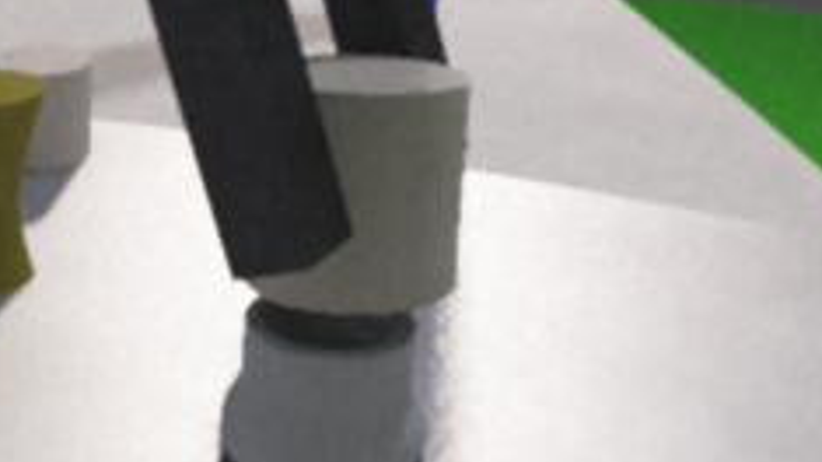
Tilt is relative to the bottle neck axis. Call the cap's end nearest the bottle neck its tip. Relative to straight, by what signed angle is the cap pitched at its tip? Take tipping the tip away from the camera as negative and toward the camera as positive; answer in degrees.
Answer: +7°
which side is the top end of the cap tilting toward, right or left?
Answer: left
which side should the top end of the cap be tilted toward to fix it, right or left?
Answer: right
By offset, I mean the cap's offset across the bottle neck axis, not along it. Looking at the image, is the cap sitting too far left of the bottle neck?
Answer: No
